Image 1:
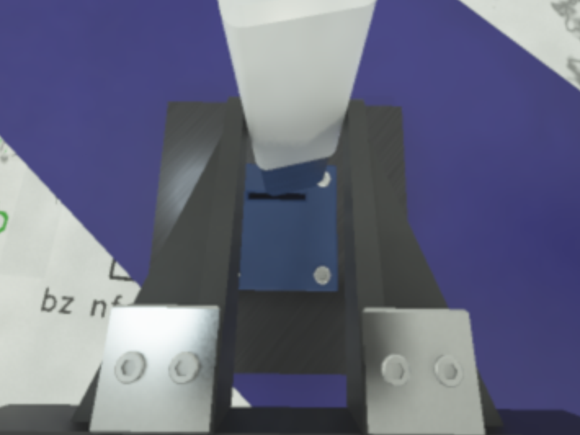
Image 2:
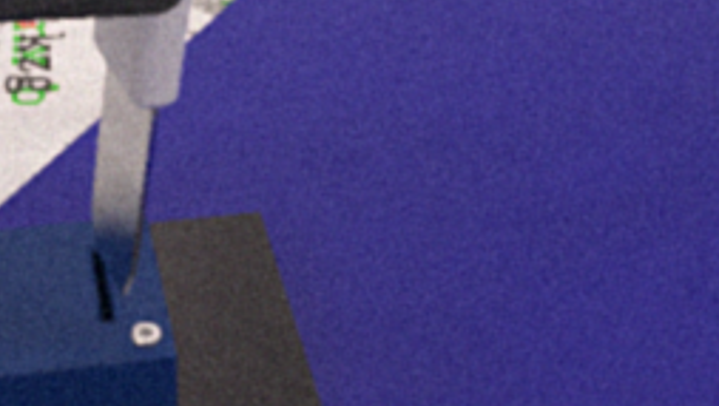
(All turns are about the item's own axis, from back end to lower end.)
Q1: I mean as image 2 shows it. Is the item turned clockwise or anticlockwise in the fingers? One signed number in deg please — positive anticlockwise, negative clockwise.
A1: 14
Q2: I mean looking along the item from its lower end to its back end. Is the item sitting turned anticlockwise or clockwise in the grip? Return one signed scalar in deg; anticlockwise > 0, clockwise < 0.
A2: -14
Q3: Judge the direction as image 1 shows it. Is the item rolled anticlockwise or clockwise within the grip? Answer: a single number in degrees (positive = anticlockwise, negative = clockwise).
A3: 14
